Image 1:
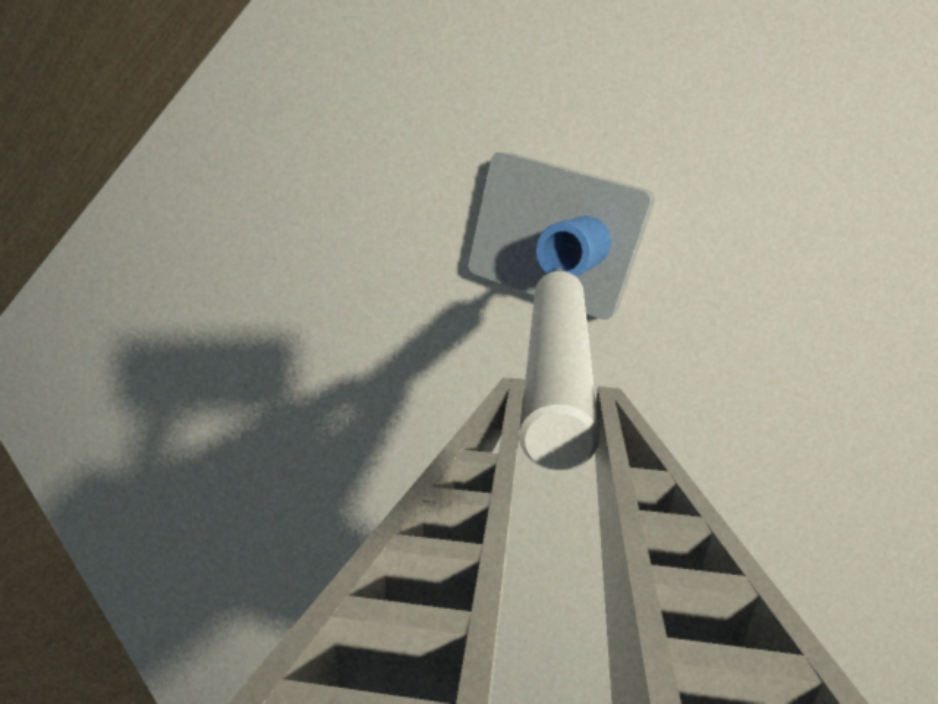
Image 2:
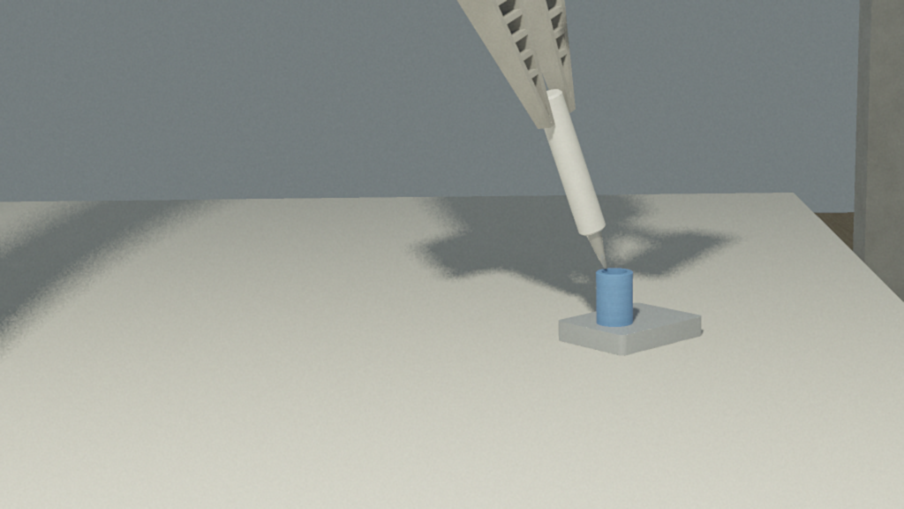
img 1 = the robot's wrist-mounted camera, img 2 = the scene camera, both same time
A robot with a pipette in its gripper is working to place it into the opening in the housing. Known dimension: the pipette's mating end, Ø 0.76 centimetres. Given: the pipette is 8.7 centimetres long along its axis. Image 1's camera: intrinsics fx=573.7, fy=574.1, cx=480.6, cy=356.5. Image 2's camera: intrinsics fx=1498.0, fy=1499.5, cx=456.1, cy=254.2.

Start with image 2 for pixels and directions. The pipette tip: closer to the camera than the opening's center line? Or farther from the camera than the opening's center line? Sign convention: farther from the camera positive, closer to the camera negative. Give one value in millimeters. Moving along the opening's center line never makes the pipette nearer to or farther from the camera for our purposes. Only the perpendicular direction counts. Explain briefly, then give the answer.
Image 2: tip at (605, 267), opening at (614, 271)
Image 1: tip at (558, 269), opening at (562, 251)
Let g be the gap along the axis, d the offset away from image 2's camera, and s the offset to the right in image 2
s ≈ -4.2 mm
In image 2 it looks 1.8 mm out along the axis: 0.98 g + 0.2 d = 1.8
In image 1 it looks 2.8 mm out along the axis: 0.33 g + 0.94 d + 0.1 s = 2.8
Solving: g = 1.2 mm, d = 3.0 mm
Answer: 3.0

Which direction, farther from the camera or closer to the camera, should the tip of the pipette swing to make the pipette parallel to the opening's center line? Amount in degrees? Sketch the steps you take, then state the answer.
If it were straight, the pipette would be seen about 79° from end-on
It's seen about 68° from end-on
Its back end leans 79 - 68 = 11° closer to the camera, so its tip points farther from the camera
Answer: 11° closer

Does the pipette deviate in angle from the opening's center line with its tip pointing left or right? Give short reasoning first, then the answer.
Tip at (605, 267)
50 mm back along its center line: (572, 170)
If it were straight, that would be at (604, 160)
The difference has a component of 31.6 px left
At about 2.21 px/mm, that's 31.6 / 2.21 = 14.3 mm
Its back end leans asin(14.3 / 50) = 17° that way, so its tip points right
Answer: Right
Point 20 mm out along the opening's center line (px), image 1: (538, 261)
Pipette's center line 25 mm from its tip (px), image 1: (558, 300)
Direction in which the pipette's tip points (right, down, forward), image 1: [0.12, -0.45, 0.89]
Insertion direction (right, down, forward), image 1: [0.43, -0.28, 0.86]
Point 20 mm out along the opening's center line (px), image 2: (614, 228)
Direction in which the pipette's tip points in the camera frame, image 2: [0.33, 0.88, 0.34]
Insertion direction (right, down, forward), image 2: [0.02, 0.98, 0.18]
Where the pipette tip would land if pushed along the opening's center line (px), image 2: (605, 270)
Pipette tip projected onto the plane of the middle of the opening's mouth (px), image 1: (560, 269)

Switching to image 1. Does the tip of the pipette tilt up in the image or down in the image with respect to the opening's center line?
Up
